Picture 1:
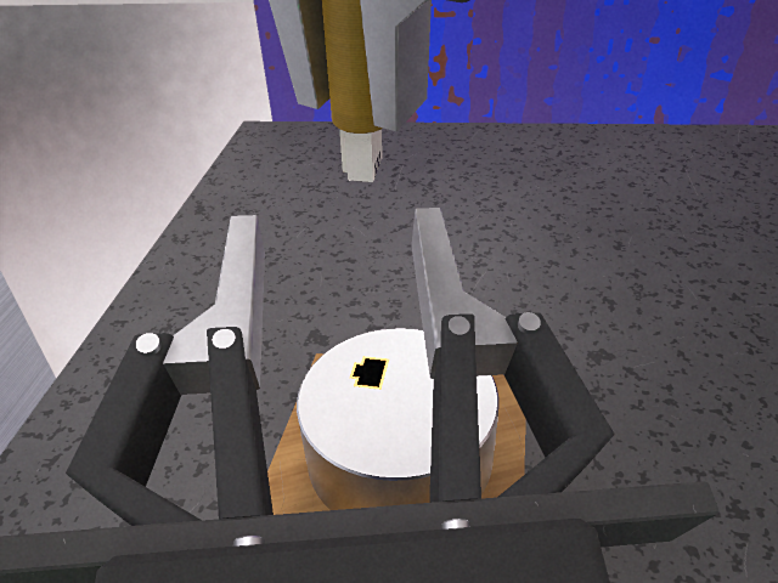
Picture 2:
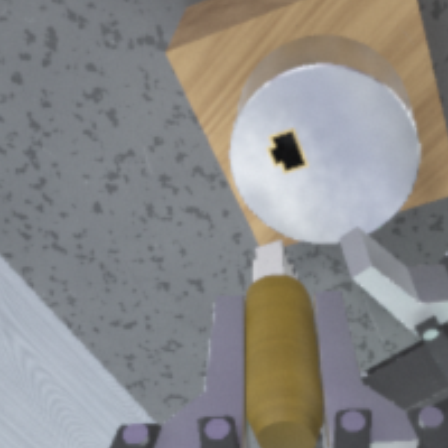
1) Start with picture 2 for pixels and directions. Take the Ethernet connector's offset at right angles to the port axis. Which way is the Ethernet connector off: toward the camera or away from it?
Toward the camera, 5 mm.

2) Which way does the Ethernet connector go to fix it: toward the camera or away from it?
Away from the camera, 5 mm.

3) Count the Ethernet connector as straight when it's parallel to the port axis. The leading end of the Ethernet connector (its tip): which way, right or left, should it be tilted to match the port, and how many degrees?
Right, 4.5°

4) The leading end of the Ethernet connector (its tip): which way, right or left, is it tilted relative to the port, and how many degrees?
Left, 4.5°

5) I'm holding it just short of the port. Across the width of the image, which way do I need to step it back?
To the right.

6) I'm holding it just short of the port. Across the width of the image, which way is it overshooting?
To the left.

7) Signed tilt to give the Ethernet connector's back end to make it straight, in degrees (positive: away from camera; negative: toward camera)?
-3.8°

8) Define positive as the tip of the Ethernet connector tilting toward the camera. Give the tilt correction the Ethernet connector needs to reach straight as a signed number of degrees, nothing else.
-3.8

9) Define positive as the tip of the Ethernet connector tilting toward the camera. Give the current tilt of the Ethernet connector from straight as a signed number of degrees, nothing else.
3.8
